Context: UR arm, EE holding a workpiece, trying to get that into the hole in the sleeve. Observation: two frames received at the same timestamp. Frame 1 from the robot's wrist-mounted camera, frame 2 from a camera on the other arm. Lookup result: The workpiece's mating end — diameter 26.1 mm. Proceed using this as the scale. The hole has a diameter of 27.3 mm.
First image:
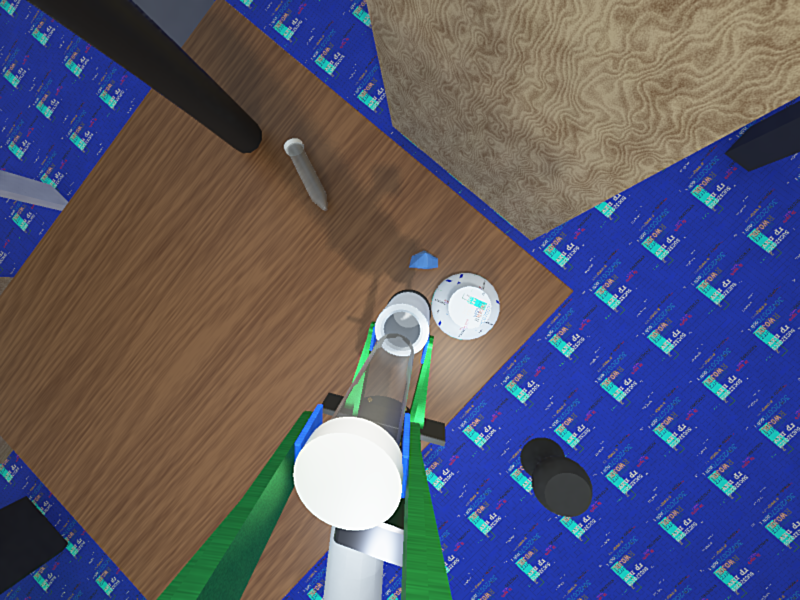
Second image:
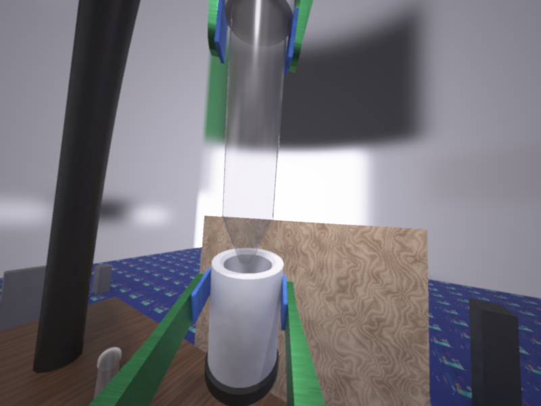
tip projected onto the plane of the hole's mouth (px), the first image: [398, 339]
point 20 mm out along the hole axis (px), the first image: [398, 339]

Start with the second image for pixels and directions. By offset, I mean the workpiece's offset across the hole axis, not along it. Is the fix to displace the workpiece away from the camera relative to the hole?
Yes

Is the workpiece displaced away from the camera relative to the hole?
No
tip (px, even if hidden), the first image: [398, 340]

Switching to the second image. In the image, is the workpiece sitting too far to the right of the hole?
No
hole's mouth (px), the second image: [248, 260]
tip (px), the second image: [245, 261]
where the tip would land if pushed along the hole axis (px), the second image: [245, 265]
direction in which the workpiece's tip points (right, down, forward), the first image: [0.12, -0.17, 0.98]
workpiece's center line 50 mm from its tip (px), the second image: [251, 164]
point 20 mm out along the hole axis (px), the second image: [250, 225]
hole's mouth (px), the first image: [401, 330]
